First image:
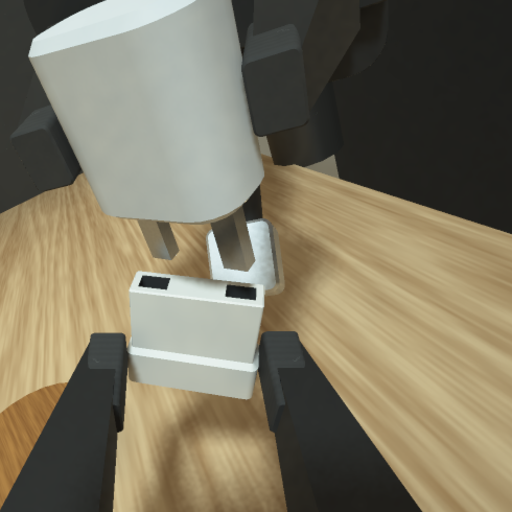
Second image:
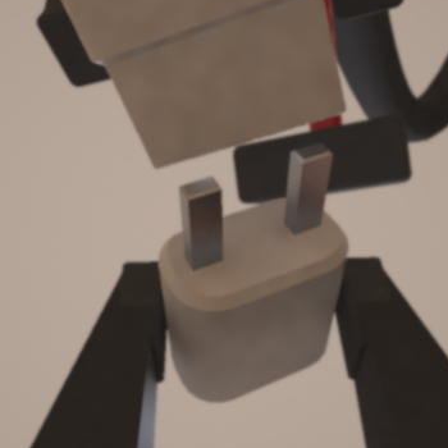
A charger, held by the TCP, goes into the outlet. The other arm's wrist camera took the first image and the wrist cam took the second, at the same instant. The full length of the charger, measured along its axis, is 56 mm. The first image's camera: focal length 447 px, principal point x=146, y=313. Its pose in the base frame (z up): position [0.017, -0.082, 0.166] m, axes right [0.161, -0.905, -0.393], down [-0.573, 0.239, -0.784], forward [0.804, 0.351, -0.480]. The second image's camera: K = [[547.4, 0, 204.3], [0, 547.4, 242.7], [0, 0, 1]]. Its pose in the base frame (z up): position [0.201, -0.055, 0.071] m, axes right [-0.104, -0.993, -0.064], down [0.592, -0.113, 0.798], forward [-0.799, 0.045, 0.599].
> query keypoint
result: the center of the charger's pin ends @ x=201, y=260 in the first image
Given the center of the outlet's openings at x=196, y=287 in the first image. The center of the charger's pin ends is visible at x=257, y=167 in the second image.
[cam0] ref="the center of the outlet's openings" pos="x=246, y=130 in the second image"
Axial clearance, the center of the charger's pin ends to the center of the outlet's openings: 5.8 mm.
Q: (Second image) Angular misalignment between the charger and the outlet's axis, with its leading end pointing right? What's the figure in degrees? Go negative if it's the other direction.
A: 17
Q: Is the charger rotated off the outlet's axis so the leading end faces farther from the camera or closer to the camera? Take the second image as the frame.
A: closer
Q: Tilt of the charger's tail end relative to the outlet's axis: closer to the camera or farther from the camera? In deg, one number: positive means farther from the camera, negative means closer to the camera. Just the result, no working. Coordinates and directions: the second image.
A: 8
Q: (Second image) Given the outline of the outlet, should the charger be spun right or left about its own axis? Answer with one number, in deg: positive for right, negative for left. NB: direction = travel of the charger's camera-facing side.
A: -24
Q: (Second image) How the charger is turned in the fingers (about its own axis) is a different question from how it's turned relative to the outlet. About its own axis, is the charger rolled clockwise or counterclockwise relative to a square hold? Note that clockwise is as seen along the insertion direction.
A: clockwise
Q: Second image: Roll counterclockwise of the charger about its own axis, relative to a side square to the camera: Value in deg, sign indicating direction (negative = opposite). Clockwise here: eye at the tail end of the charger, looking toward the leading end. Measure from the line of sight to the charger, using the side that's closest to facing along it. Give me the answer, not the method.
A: -30
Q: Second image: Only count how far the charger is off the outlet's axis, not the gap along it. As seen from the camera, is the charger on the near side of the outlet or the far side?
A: near
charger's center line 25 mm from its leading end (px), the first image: x=170, y=170
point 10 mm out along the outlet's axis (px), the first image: x=199, y=253
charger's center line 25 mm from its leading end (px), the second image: x=253, y=264
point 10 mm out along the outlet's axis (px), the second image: x=261, y=176
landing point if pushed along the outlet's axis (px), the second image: x=248, y=140
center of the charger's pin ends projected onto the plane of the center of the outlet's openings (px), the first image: x=199, y=279
